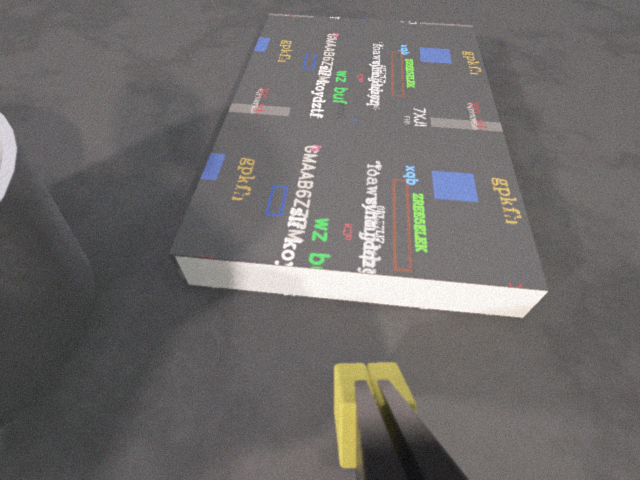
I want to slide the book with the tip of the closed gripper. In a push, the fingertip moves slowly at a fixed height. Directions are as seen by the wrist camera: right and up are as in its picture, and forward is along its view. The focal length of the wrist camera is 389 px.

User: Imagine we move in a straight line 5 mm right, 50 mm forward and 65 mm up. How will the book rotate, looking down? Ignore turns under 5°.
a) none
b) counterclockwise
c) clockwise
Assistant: a

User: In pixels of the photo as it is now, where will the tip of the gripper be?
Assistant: [363, 201]

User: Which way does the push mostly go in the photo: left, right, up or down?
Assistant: up

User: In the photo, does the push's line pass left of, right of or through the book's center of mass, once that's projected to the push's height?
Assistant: Through it
